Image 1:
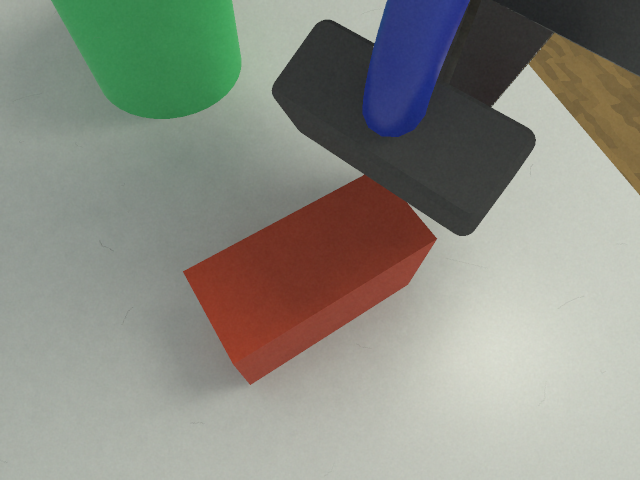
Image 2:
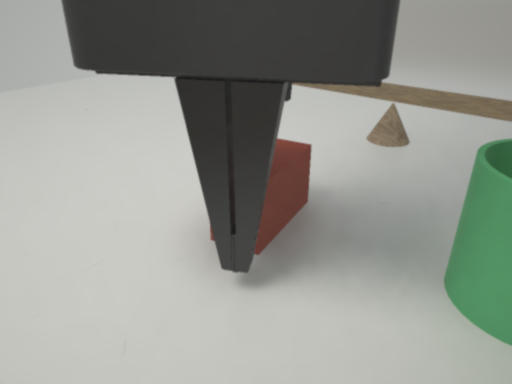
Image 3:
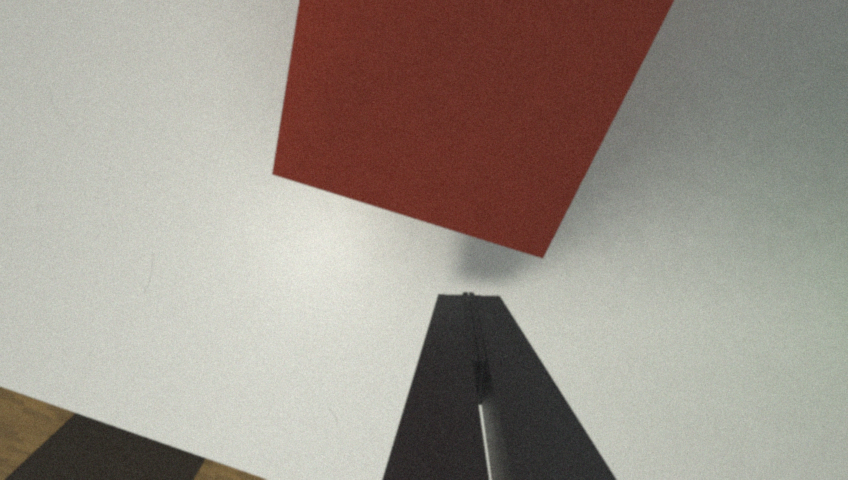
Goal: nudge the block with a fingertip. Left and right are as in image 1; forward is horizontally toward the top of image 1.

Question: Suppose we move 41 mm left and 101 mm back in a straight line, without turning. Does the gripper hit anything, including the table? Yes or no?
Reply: Yes
